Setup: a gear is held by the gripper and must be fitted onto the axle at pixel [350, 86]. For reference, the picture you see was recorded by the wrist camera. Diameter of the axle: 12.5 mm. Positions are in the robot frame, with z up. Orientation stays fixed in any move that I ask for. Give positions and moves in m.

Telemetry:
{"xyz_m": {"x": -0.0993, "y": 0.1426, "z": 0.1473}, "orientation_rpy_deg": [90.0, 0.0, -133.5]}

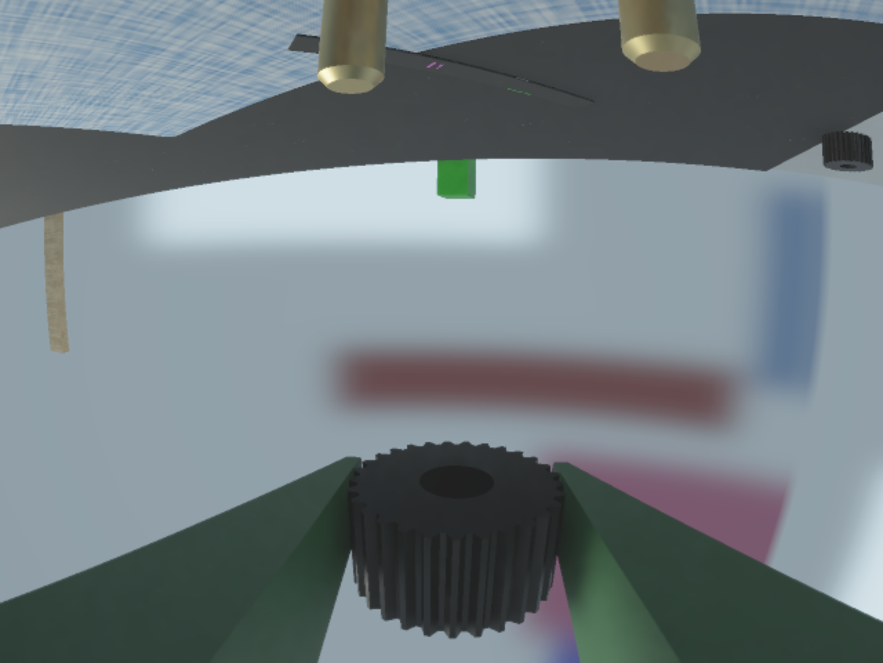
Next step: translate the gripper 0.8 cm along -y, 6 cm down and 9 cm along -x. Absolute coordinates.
{"x": -0.1893, "y": 0.1346, "z": 0.0873}
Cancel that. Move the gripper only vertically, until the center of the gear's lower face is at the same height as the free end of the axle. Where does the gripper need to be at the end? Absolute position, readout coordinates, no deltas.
{"x": -0.0993, "y": 0.1426, "z": 0.0757}
